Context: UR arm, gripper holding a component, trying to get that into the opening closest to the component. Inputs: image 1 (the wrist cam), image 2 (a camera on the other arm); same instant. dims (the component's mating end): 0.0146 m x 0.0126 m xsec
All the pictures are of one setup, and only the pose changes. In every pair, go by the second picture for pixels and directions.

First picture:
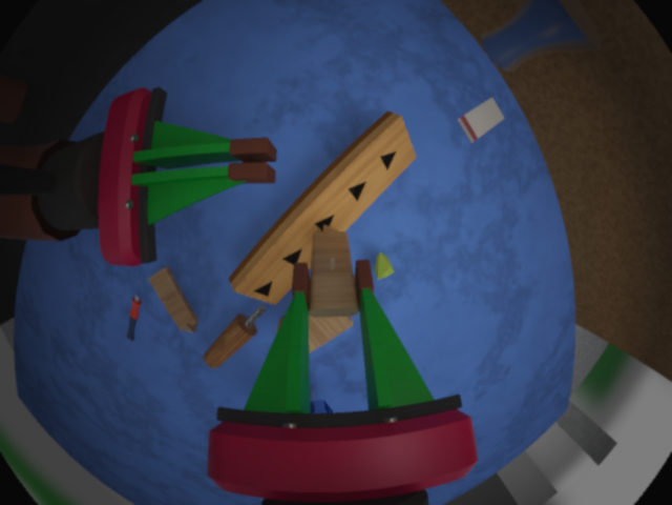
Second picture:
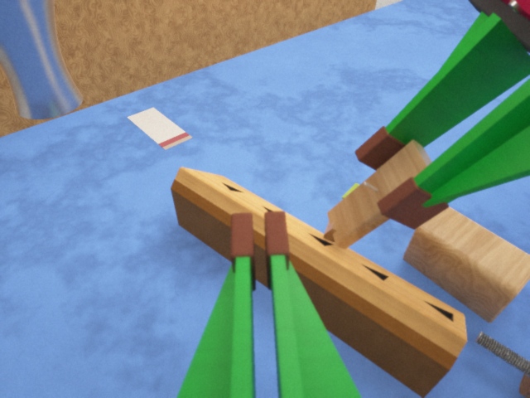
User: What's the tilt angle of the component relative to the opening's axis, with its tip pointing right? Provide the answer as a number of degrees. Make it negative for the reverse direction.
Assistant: -21

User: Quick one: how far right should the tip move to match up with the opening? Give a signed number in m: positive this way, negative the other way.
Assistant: -0.001

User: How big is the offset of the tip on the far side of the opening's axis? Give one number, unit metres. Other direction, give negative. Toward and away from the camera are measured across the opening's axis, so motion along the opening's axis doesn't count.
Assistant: 0.004

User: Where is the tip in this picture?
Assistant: (327, 236)

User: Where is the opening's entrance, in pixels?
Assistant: (321, 240)

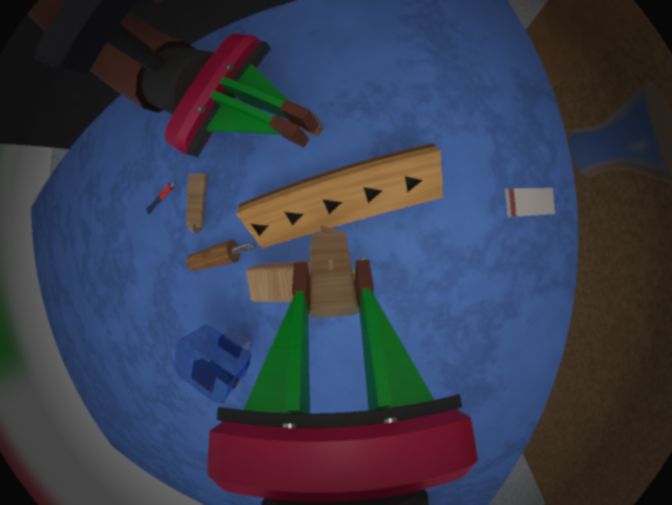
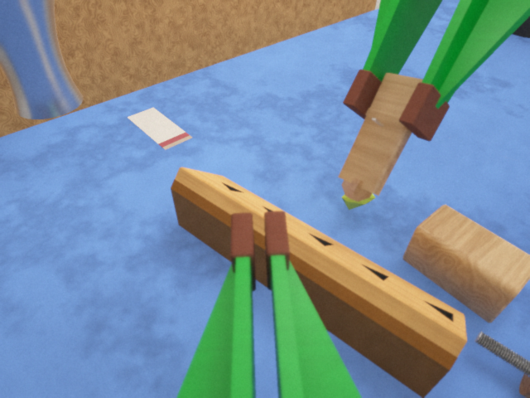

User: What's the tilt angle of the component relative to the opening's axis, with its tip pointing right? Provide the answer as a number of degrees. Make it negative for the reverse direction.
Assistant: 1

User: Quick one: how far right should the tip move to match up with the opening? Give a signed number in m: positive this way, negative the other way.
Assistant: -0.003

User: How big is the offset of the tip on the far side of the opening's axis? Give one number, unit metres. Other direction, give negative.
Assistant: -0.001

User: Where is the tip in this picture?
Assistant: (351, 198)

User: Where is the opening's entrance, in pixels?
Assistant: (321, 240)
